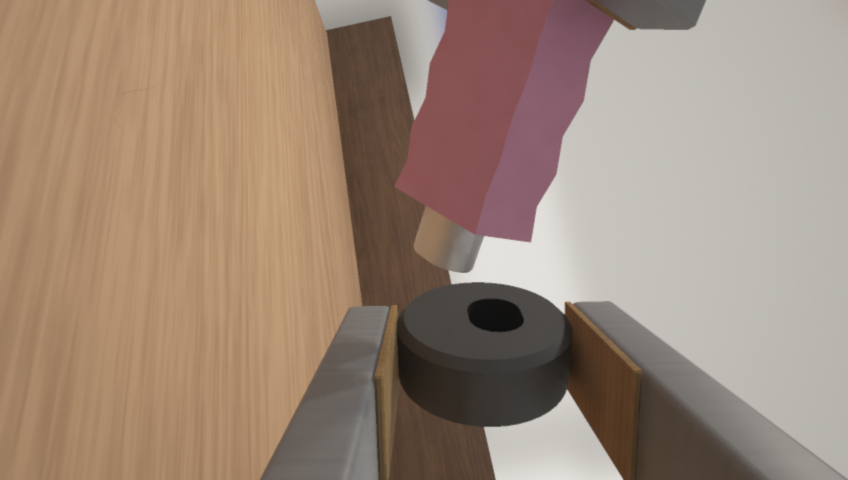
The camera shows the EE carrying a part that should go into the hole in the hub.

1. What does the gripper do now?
Swing the part's tail end 18° left and 6° closer to the camera, pivoting on its tip. Turn it 32° clockwise, as seen from its tail end. Move the part 12.7 mm right and 9.7 mm farther from the camera. Then slide it straight in.
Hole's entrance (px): (494, 314)
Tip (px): (442, 258)
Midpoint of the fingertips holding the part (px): (529, 8)
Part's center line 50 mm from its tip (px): (516, 30)
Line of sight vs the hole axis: 62°
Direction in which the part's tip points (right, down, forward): [-0.29, 0.93, 0.24]
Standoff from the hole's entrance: 18.8 mm
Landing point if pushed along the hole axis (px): (442, 332)
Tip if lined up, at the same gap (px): (496, 245)
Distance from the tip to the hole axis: 16.0 mm
